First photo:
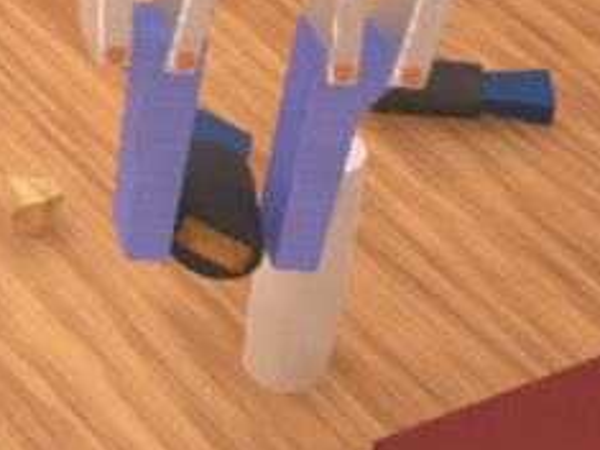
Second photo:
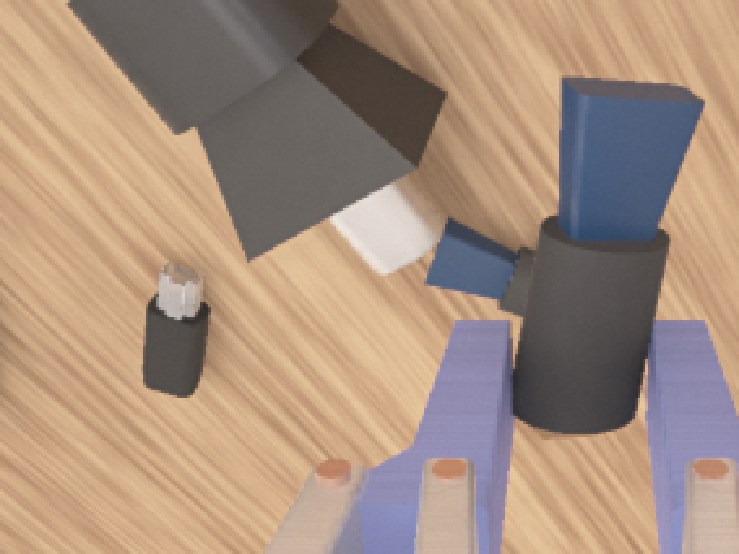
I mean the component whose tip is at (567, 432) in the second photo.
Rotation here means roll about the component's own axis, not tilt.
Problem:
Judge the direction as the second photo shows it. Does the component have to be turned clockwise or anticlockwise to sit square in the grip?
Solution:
Clockwise
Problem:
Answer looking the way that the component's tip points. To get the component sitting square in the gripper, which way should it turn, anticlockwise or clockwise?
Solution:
Clockwise
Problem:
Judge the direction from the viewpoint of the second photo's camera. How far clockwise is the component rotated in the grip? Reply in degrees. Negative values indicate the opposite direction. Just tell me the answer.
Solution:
-21
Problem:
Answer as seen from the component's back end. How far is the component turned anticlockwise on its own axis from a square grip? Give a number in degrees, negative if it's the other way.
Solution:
21
